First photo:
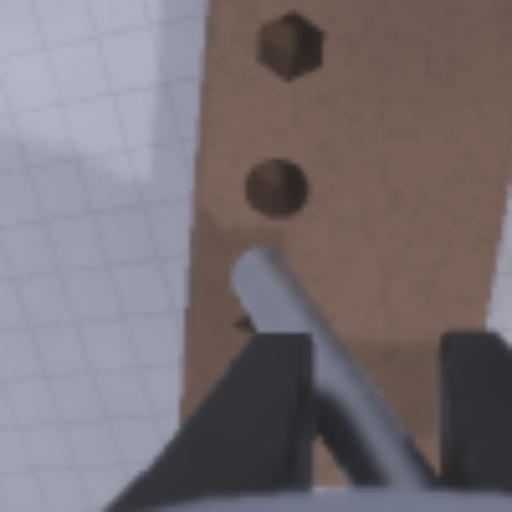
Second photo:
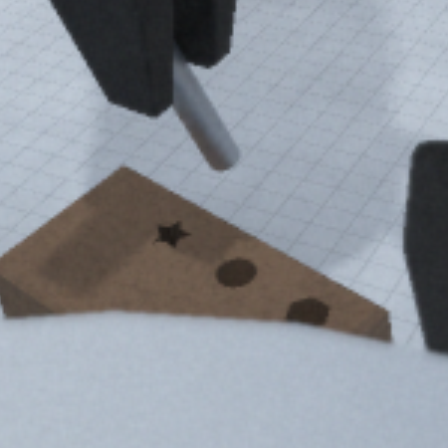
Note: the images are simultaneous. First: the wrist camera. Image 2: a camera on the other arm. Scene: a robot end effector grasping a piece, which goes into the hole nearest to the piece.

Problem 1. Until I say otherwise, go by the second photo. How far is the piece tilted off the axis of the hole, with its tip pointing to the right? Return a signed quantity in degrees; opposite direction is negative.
+13

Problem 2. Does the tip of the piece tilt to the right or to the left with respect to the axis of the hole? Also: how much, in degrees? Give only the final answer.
right, 13 degrees

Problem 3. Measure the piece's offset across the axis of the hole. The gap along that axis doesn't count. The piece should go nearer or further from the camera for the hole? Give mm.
Further, 3 mm.

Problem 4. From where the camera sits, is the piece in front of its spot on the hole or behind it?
in front

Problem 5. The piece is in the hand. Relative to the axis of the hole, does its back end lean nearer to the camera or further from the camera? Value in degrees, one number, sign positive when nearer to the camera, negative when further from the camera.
+14

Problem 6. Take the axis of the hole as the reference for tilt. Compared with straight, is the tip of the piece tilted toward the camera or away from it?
The tip is tilted 14° away from the camera.
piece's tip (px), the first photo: (261, 274)
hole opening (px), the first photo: (276, 189)
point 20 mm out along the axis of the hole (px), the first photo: (266, 248)
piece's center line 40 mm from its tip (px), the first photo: (375, 455)
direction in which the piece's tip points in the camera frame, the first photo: [-0.32, -0.42, 0.85]
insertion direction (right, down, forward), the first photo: [0.01, -0.45, 0.89]
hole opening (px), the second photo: (236, 272)
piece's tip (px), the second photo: (224, 156)
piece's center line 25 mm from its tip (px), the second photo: (181, 87)
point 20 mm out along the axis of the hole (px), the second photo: (223, 204)
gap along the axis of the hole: 3.5 cm
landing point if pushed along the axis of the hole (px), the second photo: (247, 279)
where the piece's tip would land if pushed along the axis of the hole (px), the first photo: (280, 166)
